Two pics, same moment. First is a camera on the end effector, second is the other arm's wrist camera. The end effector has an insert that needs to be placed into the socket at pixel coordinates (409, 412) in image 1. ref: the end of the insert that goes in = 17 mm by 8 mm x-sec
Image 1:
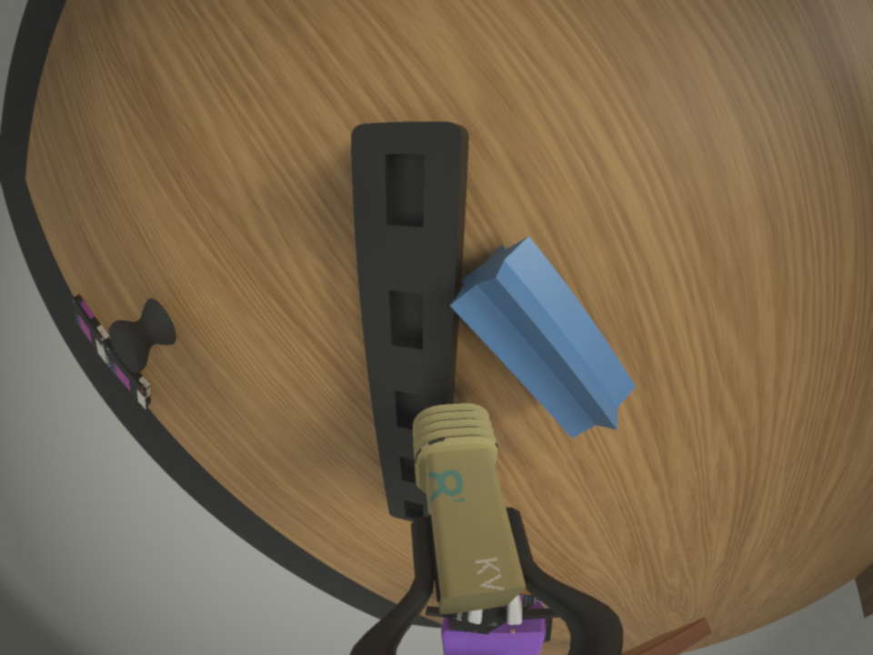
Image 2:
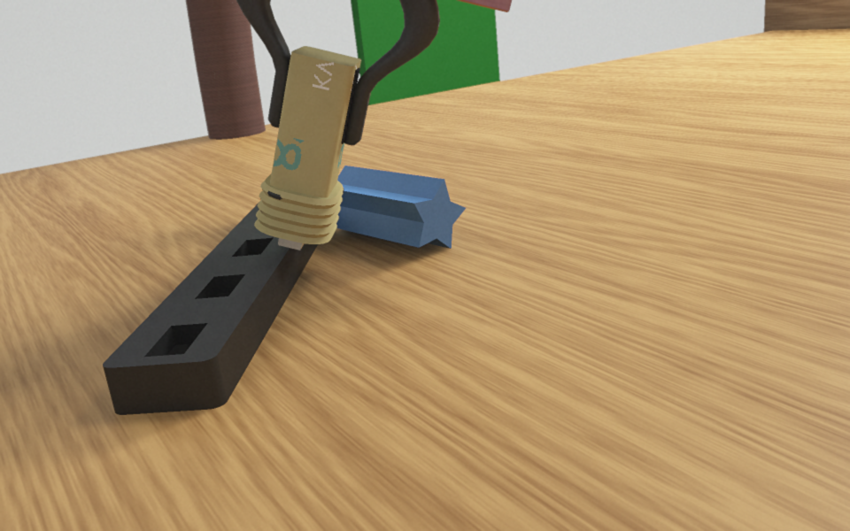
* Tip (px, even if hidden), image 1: [448, 424]
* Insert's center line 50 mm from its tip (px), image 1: [471, 554]
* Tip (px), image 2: [294, 240]
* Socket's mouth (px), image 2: [253, 246]
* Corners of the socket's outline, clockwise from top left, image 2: [246, 239], [273, 237], [260, 254], [231, 256]
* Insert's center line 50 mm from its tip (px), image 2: [319, 100]
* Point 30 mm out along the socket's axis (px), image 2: [238, 163]
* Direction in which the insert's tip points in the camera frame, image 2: [-0.22, 0.91, 0.35]
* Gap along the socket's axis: 1.5 mm
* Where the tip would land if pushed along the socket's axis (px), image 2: [294, 244]
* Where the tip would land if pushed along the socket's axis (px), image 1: [449, 421]
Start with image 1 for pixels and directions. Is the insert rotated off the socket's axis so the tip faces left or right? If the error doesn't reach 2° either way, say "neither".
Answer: Left
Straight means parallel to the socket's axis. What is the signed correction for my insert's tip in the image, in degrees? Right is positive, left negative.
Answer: 19°
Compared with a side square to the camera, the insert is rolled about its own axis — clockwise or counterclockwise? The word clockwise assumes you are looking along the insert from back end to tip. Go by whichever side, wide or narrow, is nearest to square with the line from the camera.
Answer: Clockwise
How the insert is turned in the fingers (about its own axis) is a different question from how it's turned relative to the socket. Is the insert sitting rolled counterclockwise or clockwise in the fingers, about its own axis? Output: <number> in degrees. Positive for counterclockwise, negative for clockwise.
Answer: 0
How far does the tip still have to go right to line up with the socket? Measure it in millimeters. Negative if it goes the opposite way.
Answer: -15.2
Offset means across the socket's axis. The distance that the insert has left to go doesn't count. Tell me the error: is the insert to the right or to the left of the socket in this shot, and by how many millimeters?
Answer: To the right, 15.2 millimeters
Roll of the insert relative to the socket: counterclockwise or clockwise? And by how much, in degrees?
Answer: 0°
